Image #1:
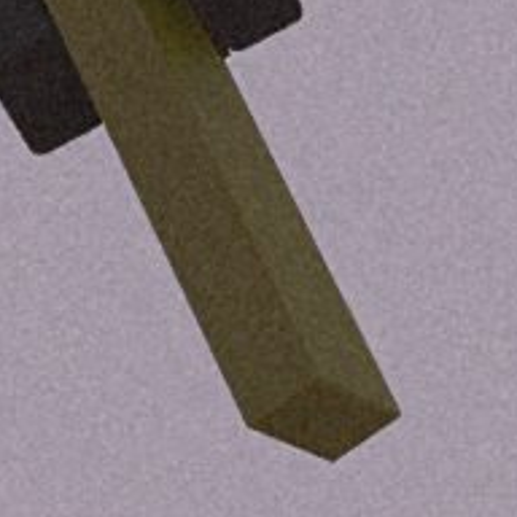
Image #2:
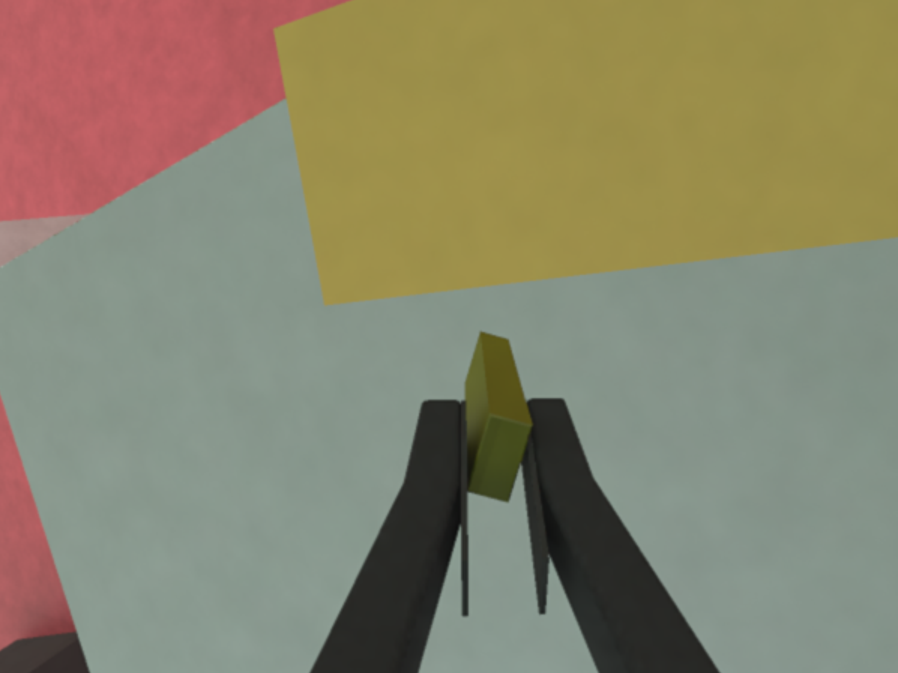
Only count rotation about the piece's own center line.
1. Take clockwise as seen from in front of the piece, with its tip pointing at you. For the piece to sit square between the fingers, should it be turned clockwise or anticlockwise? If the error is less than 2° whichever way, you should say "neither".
Clockwise
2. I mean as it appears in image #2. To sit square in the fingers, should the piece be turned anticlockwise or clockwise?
Anticlockwise
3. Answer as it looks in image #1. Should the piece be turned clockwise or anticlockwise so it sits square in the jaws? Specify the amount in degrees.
17° clockwise
